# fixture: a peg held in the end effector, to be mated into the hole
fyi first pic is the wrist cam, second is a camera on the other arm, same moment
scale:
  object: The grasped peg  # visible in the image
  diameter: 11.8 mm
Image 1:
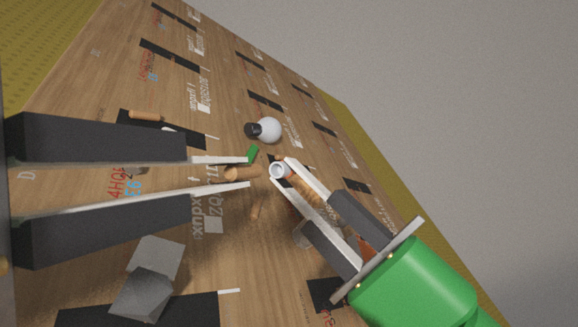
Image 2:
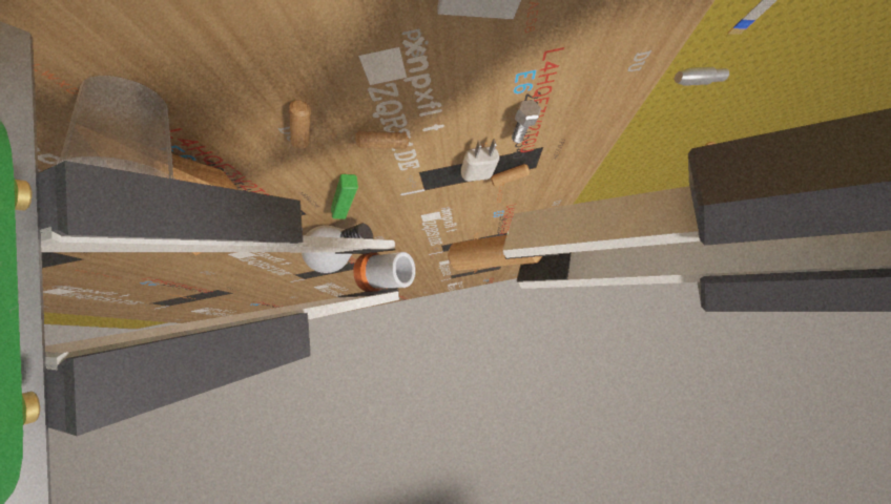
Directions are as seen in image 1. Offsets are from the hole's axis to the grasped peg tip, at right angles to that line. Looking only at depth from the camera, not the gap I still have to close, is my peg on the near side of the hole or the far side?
It's on the far side.
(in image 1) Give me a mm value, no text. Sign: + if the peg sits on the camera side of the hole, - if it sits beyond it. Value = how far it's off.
-6.3
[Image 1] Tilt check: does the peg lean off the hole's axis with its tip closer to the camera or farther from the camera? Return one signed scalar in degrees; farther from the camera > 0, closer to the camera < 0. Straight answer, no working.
-1
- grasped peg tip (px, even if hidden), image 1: (257, 170)
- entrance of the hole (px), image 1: (276, 170)
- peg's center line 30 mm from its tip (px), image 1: (235, 172)
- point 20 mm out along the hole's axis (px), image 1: (265, 171)
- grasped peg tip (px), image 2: (452, 256)
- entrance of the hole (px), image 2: (404, 269)
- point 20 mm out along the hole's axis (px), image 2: (442, 266)
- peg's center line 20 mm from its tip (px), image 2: (495, 251)
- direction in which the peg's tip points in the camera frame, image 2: [-0.85, 0.11, 0.52]
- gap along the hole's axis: 22.0 mm
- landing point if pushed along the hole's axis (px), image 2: (411, 260)
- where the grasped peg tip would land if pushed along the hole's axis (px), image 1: (270, 169)
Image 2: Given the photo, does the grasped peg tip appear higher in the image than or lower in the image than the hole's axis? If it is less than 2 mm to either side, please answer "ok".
higher
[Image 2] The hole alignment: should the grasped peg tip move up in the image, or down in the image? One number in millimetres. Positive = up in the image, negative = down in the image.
-3.6
